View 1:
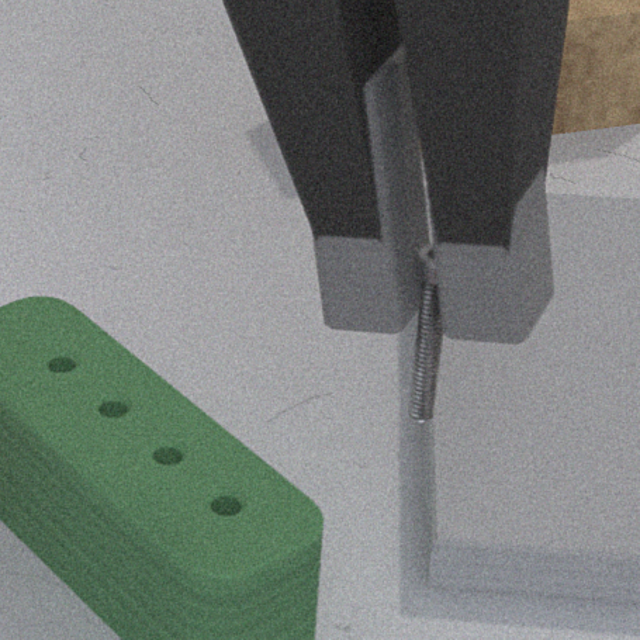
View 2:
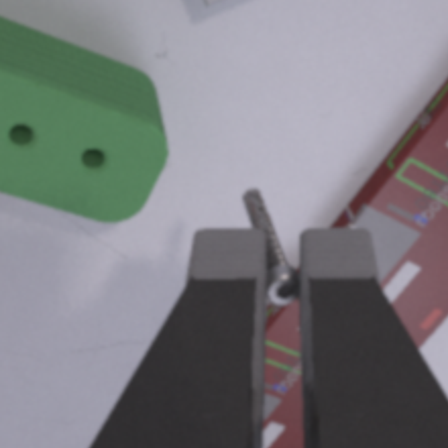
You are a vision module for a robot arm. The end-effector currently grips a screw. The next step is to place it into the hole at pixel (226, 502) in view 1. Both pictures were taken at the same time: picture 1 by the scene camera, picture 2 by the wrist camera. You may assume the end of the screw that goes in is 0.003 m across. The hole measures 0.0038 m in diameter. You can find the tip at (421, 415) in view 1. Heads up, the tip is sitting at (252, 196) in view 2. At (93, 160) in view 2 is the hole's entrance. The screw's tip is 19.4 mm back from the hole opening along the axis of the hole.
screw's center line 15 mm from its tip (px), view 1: (432, 307)
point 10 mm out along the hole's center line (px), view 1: (228, 437)
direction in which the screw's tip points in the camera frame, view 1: [0.01, 0.84, 0.54]
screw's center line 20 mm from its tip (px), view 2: (281, 281)
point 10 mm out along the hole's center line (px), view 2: (95, 193)
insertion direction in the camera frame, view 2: [-0.21, -0.51, 0.83]
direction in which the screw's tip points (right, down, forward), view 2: [-0.21, -0.51, 0.83]
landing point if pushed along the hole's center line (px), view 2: (230, 133)
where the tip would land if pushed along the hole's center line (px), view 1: (407, 544)
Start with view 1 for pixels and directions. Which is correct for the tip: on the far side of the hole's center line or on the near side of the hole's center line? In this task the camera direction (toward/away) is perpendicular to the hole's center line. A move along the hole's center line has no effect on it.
near side
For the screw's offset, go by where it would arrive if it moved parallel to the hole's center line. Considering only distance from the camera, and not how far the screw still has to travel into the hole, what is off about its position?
It is too close to the camera
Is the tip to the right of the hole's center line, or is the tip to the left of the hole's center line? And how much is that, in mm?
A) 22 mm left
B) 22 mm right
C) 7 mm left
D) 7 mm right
B
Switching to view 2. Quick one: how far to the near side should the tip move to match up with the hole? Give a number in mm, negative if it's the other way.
0
